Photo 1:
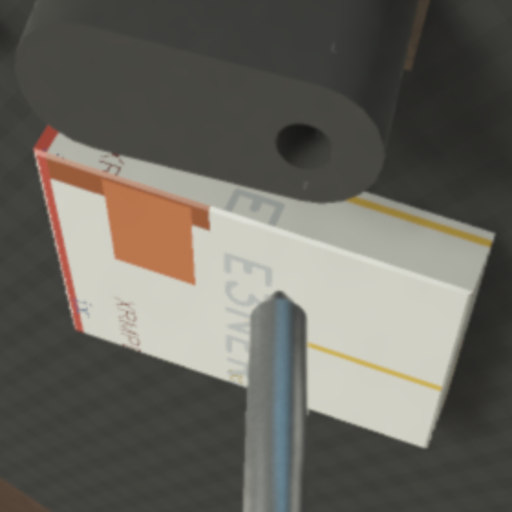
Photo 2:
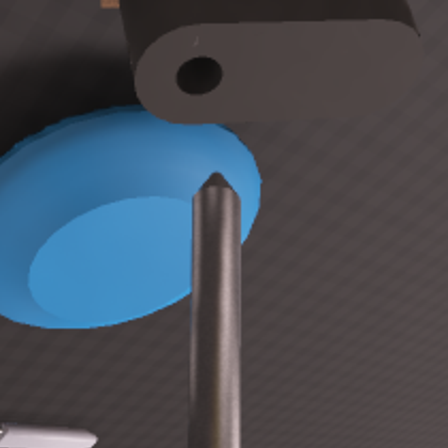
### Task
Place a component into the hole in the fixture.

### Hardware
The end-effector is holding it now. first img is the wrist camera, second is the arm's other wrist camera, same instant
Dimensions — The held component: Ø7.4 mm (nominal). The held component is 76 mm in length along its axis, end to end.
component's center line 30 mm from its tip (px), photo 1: [275, 484]
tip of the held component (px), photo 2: [216, 175]
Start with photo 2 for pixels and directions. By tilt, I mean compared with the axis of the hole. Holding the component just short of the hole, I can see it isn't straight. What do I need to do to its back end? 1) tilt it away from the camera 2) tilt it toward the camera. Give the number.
2
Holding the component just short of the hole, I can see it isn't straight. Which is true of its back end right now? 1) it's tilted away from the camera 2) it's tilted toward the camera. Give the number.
1
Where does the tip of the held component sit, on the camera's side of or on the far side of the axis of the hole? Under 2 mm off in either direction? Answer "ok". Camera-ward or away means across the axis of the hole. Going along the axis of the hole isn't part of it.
camera's side
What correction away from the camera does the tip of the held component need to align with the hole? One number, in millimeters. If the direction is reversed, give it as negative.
2.4
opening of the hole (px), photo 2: [199, 76]
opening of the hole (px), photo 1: [304, 147]
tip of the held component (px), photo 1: [279, 294]
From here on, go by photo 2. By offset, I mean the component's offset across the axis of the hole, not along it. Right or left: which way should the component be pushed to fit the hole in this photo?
It should be pushed to the right.
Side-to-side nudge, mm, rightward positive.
0.9 mm
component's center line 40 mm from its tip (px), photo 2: [214, 422]
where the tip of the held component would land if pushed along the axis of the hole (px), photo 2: [191, 66]
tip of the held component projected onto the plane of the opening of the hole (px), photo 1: [312, 161]
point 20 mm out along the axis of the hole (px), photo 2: [221, 170]
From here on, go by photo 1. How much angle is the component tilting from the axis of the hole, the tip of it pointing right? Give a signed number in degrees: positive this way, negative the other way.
-9
